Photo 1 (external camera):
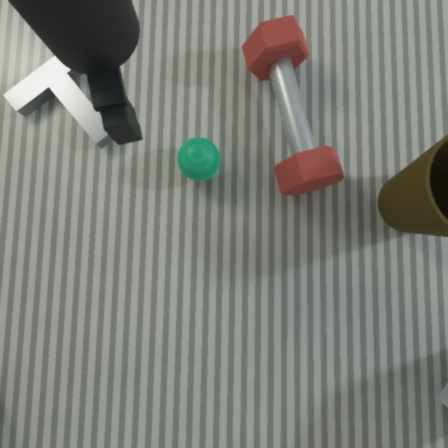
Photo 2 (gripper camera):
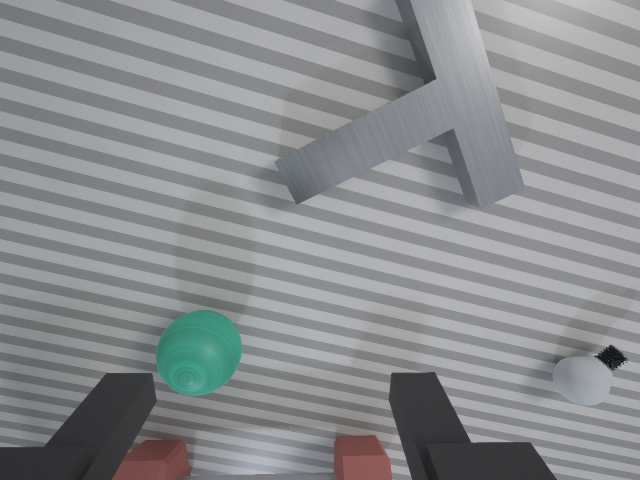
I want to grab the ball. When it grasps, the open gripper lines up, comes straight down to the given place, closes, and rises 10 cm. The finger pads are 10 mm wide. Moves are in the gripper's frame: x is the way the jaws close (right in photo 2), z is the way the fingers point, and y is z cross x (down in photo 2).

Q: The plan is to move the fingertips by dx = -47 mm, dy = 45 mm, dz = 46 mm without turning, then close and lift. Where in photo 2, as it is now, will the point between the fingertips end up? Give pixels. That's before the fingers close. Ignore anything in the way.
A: (183, 393)

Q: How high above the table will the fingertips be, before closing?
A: 50 mm

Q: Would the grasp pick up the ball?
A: No.

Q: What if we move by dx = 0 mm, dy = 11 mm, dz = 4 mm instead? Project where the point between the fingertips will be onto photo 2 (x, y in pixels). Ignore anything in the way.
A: (276, 403)

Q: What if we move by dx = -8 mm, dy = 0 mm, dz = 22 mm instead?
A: (256, 340)
